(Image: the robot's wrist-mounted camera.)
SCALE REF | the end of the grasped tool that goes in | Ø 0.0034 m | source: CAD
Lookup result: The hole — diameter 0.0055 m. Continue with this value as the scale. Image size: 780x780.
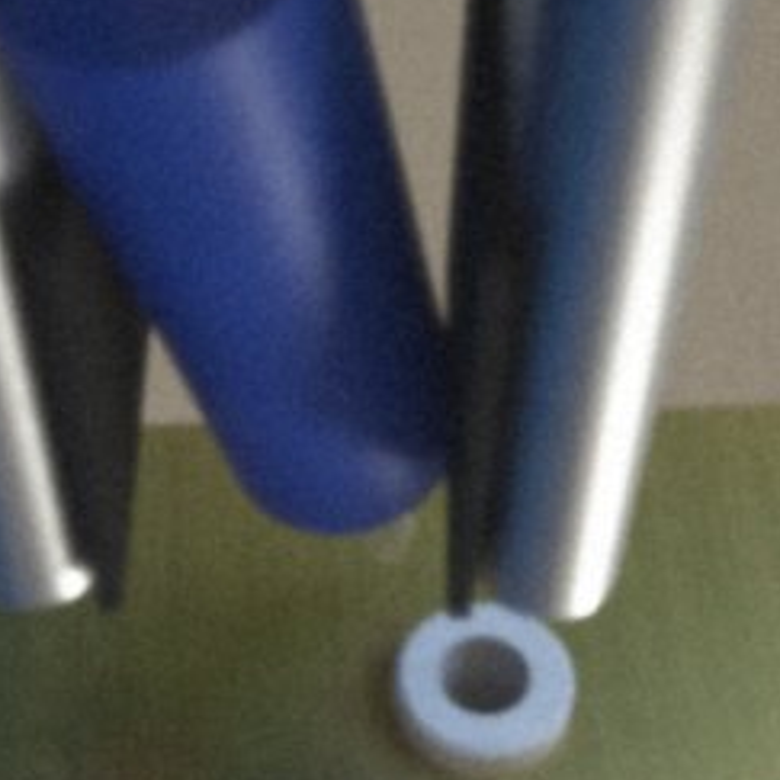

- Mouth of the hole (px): (484, 675)
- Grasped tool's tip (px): (397, 561)
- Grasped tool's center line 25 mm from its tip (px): (322, 370)
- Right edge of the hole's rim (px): (531, 680)
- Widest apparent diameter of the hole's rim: 94 px
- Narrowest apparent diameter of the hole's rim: 79 px
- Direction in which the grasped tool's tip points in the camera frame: [0.15, 0.36, 0.92]
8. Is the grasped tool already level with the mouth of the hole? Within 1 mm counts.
Yes
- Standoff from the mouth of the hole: 0 mm
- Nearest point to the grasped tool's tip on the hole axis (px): (484, 673)
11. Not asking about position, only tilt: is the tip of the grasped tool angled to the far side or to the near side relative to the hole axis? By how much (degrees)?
15° to the far side
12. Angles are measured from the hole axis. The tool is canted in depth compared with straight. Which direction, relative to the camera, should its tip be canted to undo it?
Toward the camera
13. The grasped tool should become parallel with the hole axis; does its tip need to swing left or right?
Left
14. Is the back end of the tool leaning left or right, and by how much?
Left, 9°
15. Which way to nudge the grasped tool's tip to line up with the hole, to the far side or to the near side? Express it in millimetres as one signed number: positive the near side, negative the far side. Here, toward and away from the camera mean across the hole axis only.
+7
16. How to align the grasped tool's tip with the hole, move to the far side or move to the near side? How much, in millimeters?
7 mm to the near side
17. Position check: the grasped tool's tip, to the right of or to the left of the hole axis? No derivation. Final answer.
Left
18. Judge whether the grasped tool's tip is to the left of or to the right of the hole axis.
Left
